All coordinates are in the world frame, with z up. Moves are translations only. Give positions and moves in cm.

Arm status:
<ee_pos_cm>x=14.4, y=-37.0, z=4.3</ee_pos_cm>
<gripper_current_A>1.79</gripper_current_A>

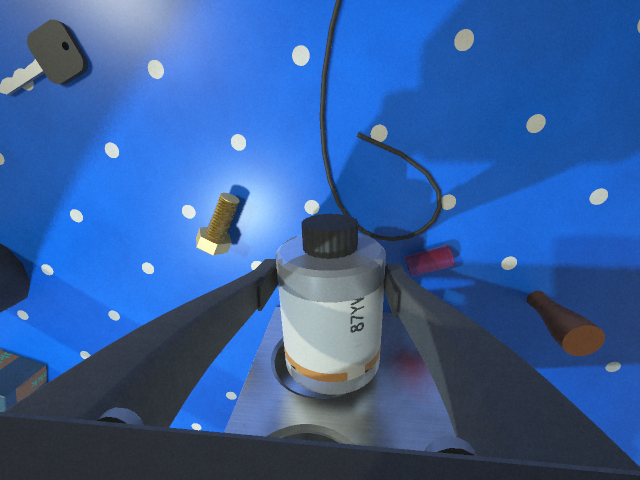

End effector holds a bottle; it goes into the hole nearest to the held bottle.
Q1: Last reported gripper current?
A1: 1.79 A
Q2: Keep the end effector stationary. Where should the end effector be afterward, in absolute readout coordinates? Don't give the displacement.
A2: x=14.4, y=-37.0, z=4.3
